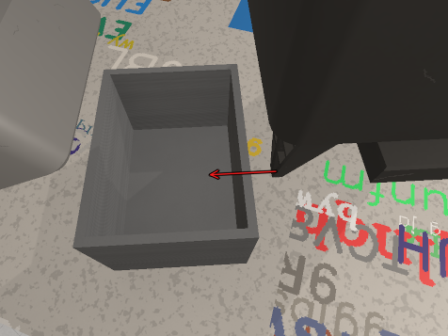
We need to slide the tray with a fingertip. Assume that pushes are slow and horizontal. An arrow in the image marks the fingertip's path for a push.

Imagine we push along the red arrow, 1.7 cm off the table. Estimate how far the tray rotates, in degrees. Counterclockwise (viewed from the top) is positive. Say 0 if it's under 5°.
0
